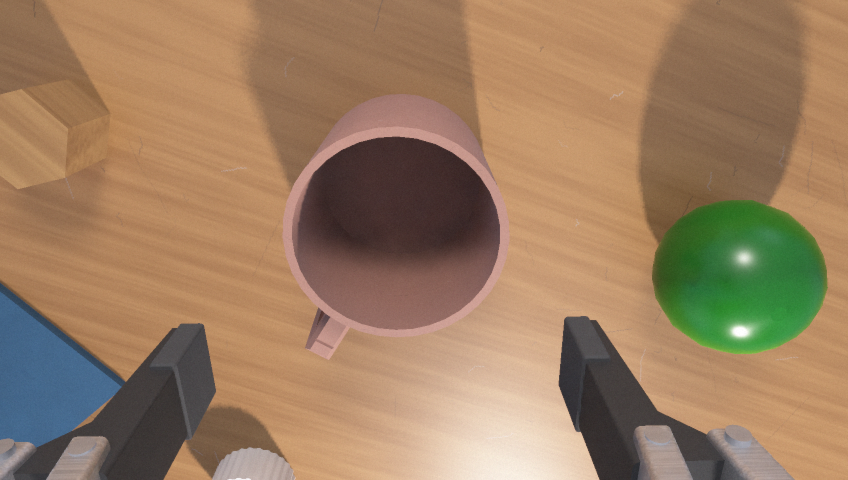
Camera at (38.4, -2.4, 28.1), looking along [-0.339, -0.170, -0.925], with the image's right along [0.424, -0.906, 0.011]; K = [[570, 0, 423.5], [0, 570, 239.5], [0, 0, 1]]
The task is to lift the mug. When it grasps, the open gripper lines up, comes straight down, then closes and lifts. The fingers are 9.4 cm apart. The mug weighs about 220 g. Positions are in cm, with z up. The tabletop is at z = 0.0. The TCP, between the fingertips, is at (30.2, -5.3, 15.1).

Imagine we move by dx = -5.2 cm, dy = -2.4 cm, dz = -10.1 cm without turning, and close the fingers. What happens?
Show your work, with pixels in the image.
Open fingertips: (299, 338) and (499, 334)
Their height above the table: 5.0 cm
Way in: clear.
The fingers overlap it by 1.9 cm from their tips.
Width at the pads: 1.4 cm
Once gripped, the pads press on it head-on.
Weight: about 220 g
Center of mass: (393, 210), 6.0 cm horizontally from the middle of where it's gripped
The pads can hold that.
Answer: It's held firmly, and lifts cleanly.

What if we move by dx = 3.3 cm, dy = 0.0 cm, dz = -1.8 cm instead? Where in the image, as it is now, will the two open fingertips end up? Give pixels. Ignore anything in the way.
(267, 230) and (605, 224)

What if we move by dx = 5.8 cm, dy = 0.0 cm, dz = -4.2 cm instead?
(315, 129) and (625, 124)
